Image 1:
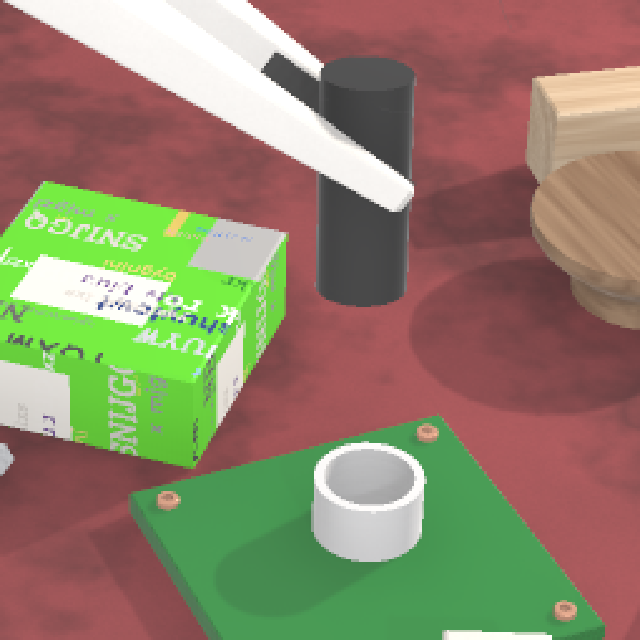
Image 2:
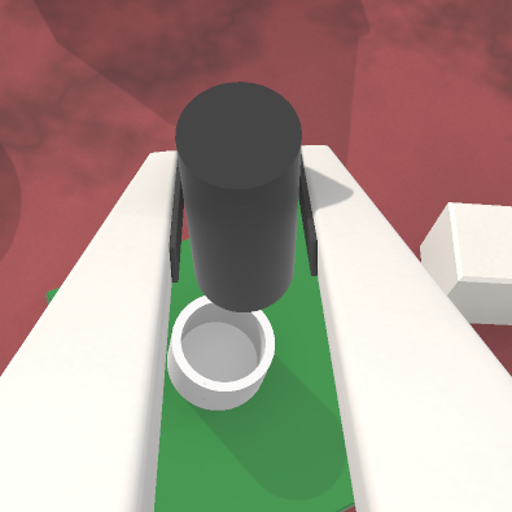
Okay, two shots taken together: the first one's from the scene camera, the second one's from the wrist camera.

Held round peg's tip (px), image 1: (361, 286)
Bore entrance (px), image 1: (369, 476)
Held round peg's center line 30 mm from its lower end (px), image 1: (366, 126)
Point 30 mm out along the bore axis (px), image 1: (376, 343)
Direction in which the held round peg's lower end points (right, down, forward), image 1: [-0.05, 0.87, 0.48]
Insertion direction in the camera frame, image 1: [-0.07, 0.79, 0.61]
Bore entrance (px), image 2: (223, 340)
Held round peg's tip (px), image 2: (244, 265)
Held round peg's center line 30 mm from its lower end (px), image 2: (240, 171)
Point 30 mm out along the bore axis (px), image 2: (245, 276)
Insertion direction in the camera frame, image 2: [-0.17, 0.51, 0.84]
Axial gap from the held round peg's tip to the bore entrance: 40.8 mm
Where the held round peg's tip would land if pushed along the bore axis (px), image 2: (214, 356)
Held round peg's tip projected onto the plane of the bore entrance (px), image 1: (352, 470)
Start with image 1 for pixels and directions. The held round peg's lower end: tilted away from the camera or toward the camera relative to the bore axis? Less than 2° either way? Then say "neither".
Toward
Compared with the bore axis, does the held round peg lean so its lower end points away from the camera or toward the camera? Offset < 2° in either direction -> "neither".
Toward
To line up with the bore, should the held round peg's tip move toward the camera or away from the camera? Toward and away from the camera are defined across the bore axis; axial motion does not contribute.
Toward
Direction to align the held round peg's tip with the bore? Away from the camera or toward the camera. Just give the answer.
Toward
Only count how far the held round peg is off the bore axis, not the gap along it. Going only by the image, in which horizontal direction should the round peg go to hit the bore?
Rightward
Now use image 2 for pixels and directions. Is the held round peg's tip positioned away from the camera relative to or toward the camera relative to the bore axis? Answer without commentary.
Toward
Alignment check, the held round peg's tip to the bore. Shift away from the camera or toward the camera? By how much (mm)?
Away, 3.6 mm
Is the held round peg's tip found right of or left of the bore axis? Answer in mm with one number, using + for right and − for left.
-0.7
